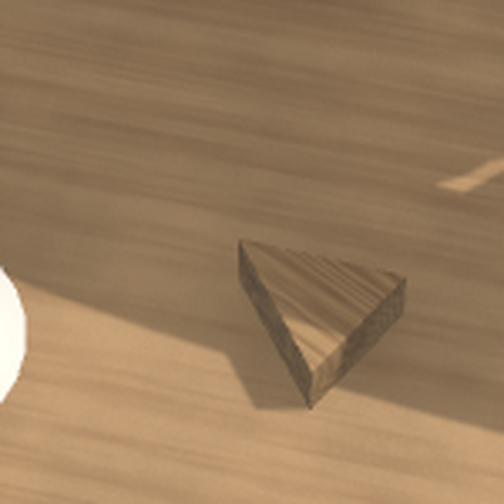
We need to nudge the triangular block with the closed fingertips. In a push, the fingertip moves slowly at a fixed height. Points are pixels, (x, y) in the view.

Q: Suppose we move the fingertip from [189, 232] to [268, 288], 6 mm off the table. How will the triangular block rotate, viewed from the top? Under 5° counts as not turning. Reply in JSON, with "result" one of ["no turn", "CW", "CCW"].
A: {"result": "no turn"}
